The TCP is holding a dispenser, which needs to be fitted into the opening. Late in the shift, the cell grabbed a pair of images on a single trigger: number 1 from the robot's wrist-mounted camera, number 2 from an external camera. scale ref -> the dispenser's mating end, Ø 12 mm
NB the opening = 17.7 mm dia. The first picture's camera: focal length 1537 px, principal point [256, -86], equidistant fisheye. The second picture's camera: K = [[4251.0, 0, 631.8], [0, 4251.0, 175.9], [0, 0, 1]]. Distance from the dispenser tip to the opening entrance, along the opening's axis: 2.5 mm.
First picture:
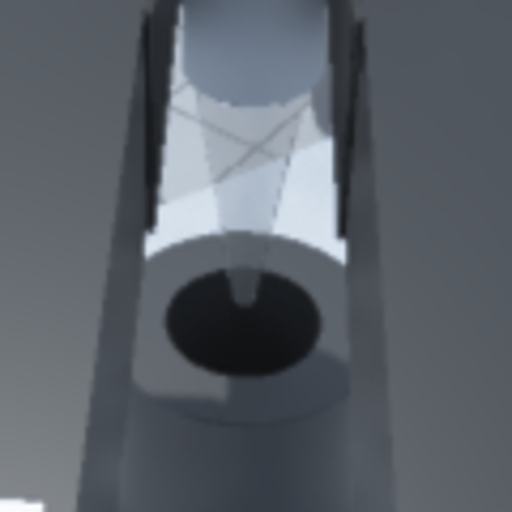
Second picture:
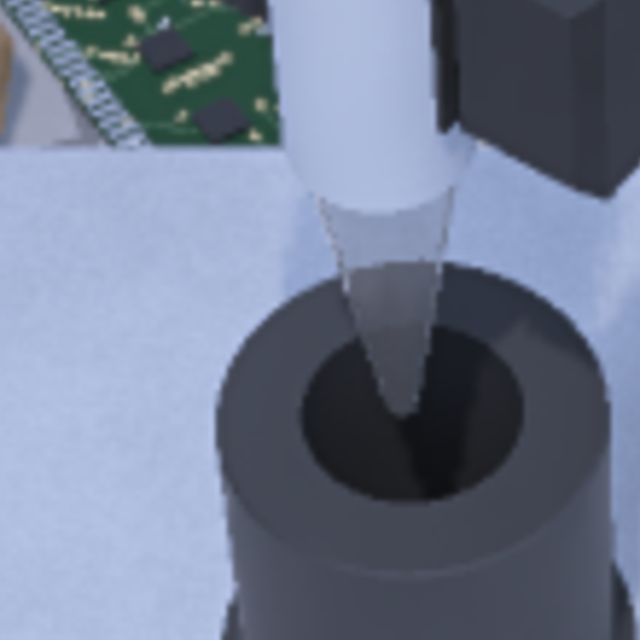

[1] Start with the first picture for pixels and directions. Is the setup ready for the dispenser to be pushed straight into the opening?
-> Yes. It's lined up and straight, so slide it straight in.
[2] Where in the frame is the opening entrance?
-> [243, 320]
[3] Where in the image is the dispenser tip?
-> [243, 297]
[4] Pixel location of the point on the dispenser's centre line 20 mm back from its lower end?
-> [248, 159]
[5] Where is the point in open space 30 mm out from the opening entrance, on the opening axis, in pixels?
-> [250, 110]
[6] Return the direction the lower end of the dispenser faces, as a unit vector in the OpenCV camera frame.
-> [-0.03, 0.86, 0.50]
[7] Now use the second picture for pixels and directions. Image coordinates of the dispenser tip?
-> [401, 403]
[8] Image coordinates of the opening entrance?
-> [412, 412]
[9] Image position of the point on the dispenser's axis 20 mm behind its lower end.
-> [389, 243]
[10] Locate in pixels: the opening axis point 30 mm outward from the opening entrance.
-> [394, 168]
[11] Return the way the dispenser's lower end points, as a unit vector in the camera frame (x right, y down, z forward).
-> [0.00, 0.64, 0.77]
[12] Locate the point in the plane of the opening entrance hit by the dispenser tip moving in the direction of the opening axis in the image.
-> [403, 422]
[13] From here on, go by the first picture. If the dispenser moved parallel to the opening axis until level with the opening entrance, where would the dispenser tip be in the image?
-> [243, 313]
